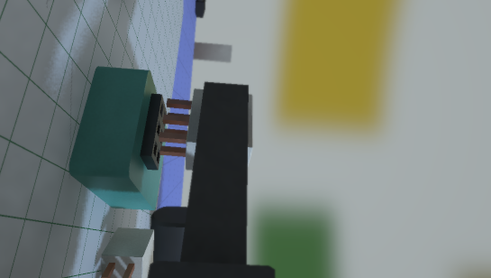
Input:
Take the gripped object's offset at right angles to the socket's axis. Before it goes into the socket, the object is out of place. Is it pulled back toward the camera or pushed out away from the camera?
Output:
Pulled back

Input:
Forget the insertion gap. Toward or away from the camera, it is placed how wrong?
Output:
Too much toward the camera

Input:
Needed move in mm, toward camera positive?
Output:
-6.5 mm

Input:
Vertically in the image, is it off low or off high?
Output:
High

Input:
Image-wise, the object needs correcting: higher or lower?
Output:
Lower

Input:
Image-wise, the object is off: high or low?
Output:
High

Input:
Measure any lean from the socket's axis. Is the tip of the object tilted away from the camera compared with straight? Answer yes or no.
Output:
no
